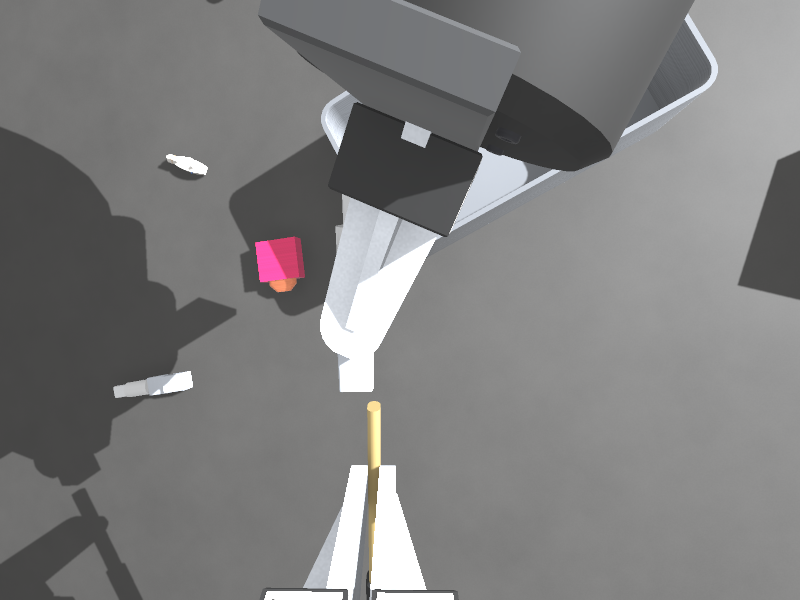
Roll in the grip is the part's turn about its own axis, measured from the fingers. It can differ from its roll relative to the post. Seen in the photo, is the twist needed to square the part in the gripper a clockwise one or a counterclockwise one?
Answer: It's a clockwise twist.

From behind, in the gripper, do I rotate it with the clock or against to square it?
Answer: with

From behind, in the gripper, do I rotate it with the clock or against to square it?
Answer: with

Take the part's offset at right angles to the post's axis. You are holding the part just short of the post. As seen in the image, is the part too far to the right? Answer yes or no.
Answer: No

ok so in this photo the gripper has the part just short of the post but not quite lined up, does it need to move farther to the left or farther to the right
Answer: farther to the right

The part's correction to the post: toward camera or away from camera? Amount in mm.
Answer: Toward camera, 7 mm.
